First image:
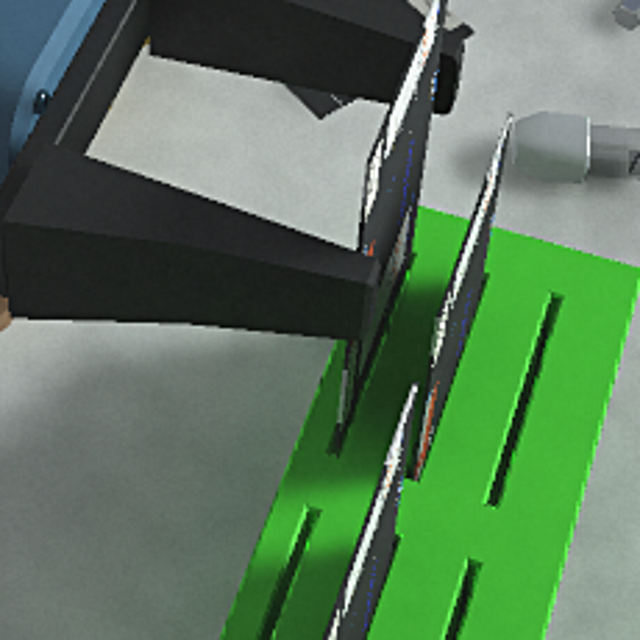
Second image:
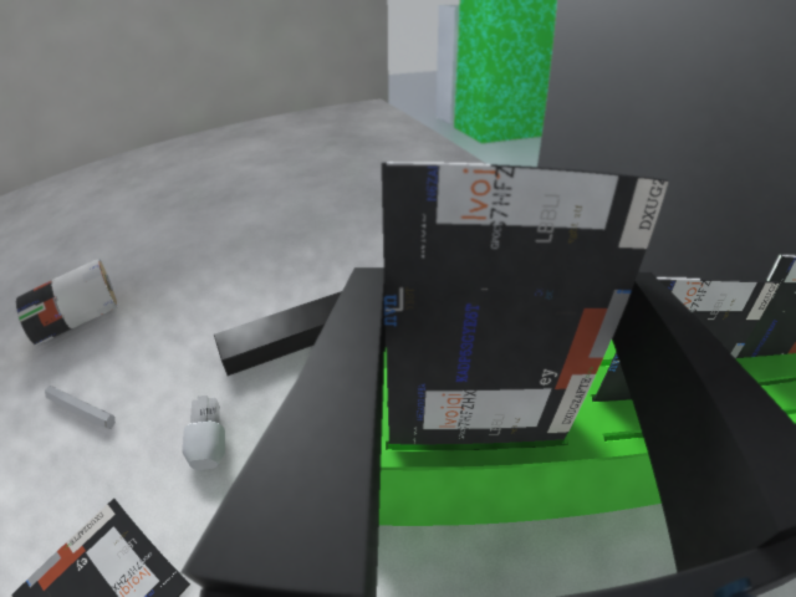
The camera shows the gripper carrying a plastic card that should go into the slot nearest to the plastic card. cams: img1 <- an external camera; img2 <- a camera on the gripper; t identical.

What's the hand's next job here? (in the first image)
It's lined up and straight, so push it straight in.
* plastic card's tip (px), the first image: [374, 345]
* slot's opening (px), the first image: [373, 348]
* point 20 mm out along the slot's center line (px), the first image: [380, 289]
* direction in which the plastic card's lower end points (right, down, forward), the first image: [0.02, 0.71, 0.71]
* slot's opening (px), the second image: [479, 445]
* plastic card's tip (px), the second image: [479, 442]
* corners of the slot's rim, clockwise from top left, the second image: [389, 443], [563, 438], [565, 443], [388, 448]
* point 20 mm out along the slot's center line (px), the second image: [489, 406]
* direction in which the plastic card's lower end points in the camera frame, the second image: [0.00, 0.77, 0.64]
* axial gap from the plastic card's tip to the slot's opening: 1.2 mm
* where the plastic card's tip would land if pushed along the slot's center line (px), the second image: [478, 444]
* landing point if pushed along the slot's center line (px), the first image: [374, 348]
